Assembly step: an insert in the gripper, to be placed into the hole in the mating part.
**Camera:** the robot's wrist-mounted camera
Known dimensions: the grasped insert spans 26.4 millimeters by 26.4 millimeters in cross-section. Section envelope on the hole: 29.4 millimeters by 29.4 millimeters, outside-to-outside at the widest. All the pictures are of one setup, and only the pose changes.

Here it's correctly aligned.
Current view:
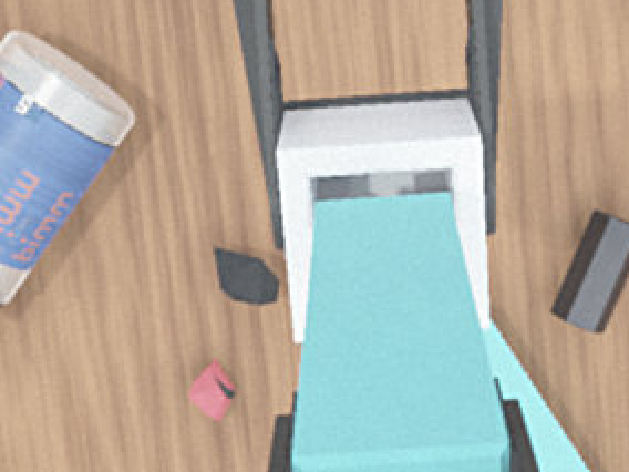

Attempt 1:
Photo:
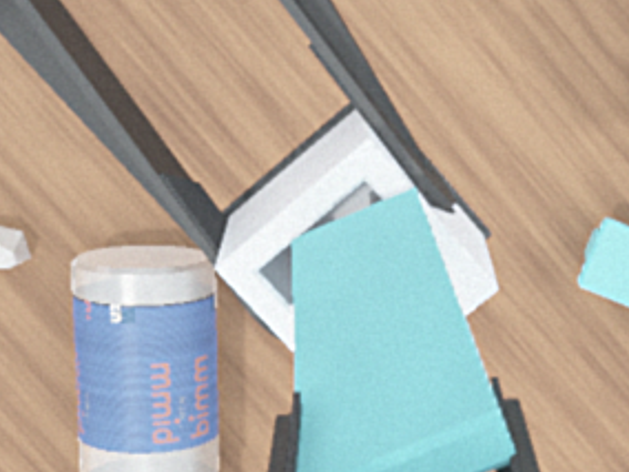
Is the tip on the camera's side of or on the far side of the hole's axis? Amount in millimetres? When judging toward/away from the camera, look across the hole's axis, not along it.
Camera's side, 4 mm
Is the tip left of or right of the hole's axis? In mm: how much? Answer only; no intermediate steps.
Right, 4 mm
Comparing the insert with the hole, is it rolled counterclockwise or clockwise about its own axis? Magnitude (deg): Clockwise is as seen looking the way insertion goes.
Clockwise, 18°
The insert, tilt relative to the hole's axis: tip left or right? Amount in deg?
Left, 3°

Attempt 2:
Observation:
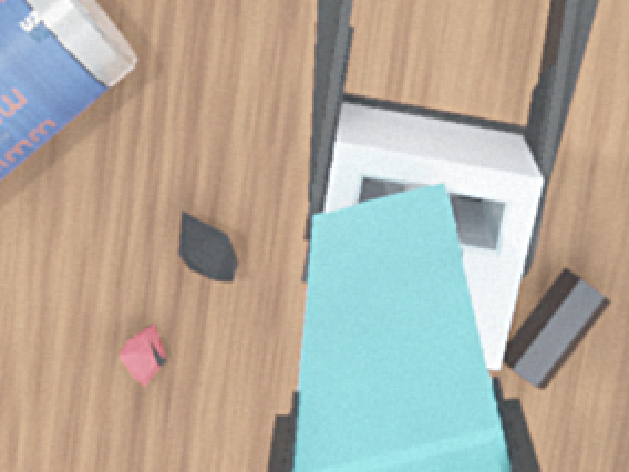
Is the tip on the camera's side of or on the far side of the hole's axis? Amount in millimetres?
Camera's side, 2 mm
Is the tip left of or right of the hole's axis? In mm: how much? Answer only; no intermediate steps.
Left, 5 mm
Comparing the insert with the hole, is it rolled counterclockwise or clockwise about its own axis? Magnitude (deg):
Counterclockwise, 25°
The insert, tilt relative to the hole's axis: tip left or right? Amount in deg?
0°

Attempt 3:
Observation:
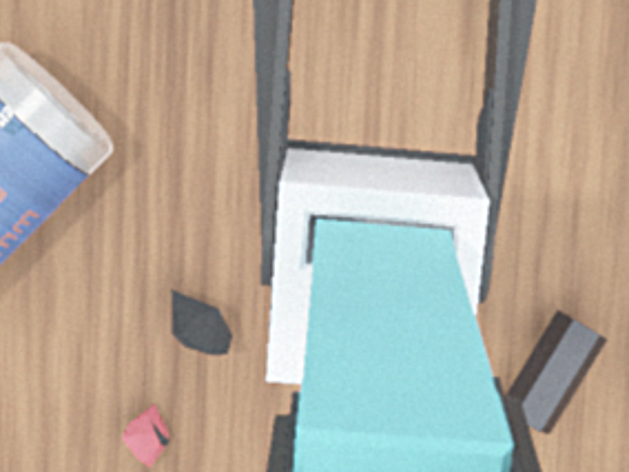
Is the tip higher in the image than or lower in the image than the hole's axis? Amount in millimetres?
Higher, 1 mm
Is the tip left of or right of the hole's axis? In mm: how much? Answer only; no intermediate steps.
0 mm
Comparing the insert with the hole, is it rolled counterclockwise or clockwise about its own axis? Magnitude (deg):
0°
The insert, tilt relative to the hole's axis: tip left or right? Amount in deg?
0°

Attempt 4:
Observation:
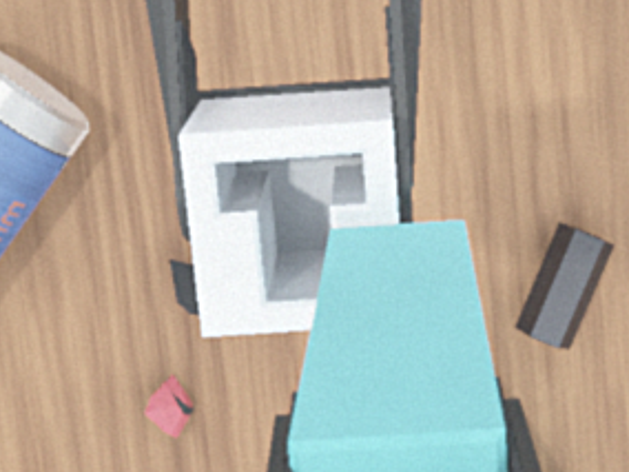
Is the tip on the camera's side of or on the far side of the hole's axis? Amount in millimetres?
Far side, 10 mm
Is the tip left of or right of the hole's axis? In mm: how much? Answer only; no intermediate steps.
Right, 22 mm
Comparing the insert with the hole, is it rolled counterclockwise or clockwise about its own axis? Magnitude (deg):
0°
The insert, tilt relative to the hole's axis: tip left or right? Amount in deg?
Right, 1°

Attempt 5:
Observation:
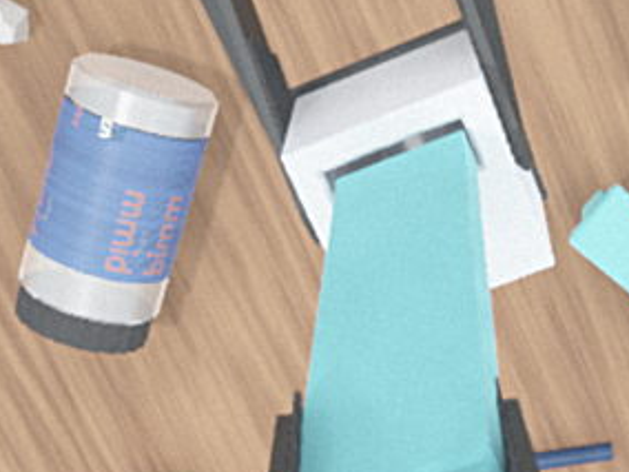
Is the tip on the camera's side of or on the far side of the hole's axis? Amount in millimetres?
0 mm
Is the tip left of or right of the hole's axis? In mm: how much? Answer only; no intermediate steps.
Right, 1 mm
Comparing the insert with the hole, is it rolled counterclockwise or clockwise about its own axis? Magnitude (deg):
0°
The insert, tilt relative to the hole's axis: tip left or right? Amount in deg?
0°

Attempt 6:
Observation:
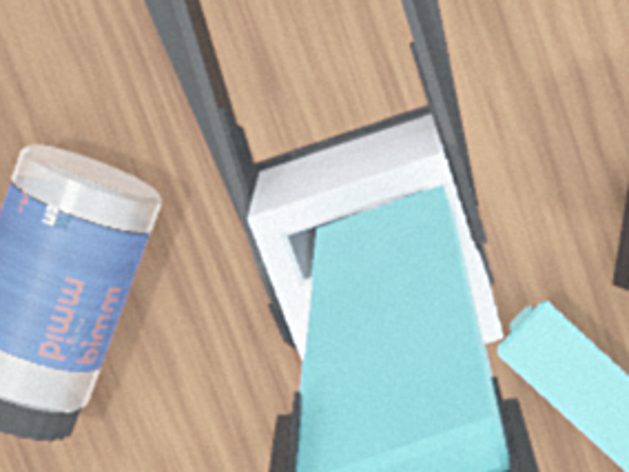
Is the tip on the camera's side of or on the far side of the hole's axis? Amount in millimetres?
Camera's side, 5 mm
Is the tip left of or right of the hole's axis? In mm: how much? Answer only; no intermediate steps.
Right, 5 mm
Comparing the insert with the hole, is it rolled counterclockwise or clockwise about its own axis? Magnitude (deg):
Counterclockwise, 1°
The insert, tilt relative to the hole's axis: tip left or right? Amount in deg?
0°

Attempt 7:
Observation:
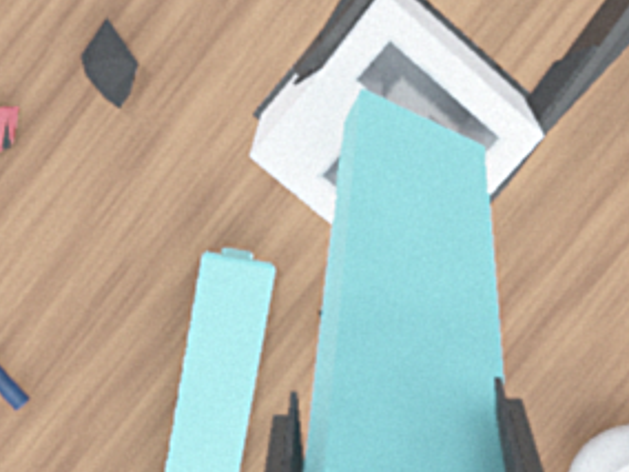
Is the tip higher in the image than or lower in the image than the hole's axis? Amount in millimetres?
Lower, 3 mm
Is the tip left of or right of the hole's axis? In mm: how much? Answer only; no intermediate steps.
Left, 1 mm
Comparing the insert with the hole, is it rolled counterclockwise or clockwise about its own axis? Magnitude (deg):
Counterclockwise, 15°
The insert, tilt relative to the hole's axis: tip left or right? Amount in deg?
Right, 3°
